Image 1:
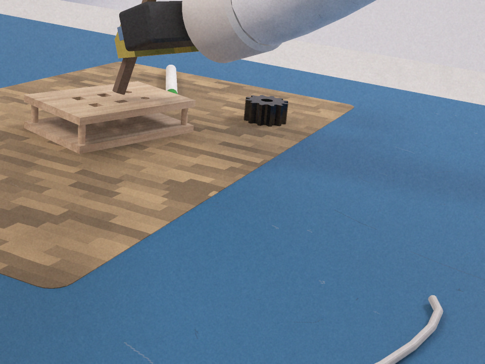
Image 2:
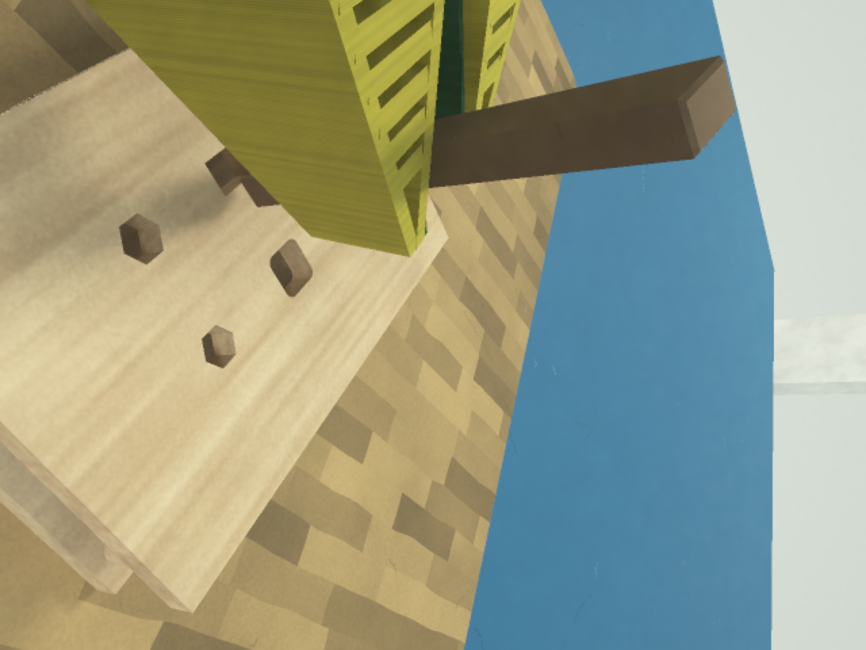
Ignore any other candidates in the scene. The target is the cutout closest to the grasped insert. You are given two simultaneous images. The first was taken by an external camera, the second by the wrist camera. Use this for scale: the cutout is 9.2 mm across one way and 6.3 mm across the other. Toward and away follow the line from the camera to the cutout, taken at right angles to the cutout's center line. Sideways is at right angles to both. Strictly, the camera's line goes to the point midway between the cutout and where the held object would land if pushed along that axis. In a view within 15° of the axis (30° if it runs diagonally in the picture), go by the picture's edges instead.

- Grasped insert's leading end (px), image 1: (118, 93)
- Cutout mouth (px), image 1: (121, 101)
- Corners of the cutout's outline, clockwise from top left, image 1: (113, 101), (123, 99), (128, 101), (118, 103)
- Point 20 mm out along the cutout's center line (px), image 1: (122, 74)
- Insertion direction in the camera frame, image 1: [-0.09, 0.94, 0.34]
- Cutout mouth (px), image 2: (231, 167)
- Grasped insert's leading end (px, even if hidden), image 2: (265, 181)
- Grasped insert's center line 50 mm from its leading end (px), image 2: (467, 147)
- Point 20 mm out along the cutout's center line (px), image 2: (318, 141)
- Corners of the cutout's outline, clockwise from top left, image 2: (204, 163), (236, 138), (255, 171), (225, 196)
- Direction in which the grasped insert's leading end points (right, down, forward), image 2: [-0.65, -0.08, 0.75]
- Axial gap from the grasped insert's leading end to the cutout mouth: 0.005 m
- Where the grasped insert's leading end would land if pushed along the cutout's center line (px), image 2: (243, 187)
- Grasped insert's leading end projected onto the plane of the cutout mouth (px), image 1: (118, 100)

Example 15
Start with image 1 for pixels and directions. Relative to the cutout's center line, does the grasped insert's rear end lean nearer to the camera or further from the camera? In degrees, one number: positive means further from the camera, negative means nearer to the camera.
9

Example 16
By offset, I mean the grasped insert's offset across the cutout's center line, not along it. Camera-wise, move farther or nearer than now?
Nearer

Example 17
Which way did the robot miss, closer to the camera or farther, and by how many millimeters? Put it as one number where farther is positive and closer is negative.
+3 mm

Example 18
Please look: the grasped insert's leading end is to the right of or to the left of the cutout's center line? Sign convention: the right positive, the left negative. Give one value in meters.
-0.002

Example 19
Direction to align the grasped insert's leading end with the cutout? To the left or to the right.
Right

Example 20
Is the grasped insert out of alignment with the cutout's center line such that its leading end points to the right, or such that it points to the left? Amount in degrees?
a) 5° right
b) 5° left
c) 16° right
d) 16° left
d

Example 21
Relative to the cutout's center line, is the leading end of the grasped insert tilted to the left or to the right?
Left

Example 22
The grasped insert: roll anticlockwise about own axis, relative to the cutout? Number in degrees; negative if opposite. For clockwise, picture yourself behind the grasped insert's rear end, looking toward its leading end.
0

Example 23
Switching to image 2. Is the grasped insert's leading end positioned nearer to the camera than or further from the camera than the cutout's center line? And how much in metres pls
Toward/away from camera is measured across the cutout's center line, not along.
Further, 0.001 m
